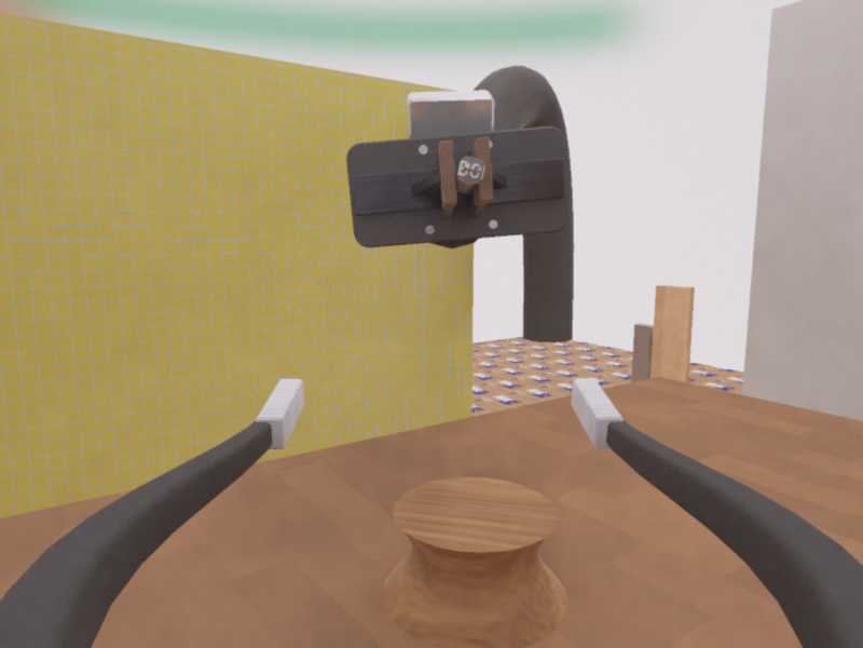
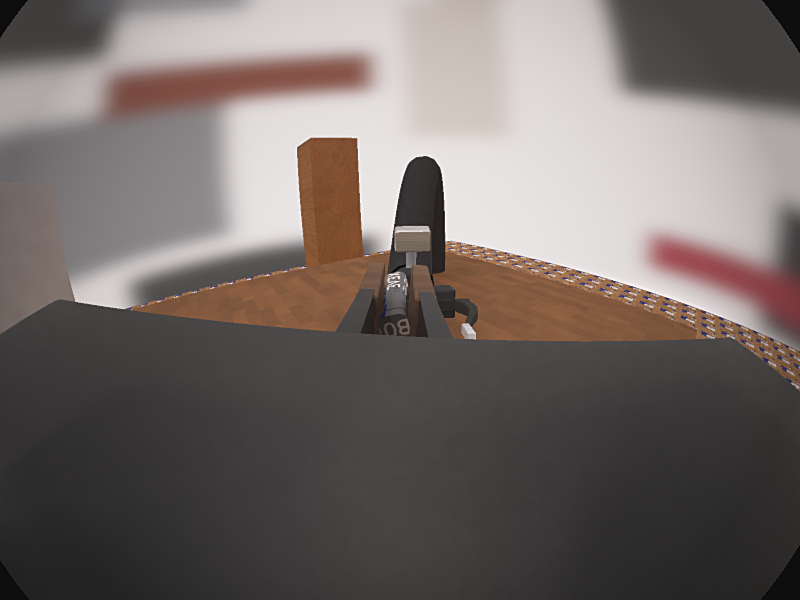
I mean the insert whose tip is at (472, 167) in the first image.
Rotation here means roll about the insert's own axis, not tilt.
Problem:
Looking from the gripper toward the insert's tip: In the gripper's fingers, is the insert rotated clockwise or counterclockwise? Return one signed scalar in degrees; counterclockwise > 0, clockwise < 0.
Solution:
+17.3
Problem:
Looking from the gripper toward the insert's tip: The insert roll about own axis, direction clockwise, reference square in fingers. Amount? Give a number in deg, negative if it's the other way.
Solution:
-17.3
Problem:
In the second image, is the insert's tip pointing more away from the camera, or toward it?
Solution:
Away
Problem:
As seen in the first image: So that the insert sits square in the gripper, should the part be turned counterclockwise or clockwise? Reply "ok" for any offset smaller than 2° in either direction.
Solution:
Counterclockwise
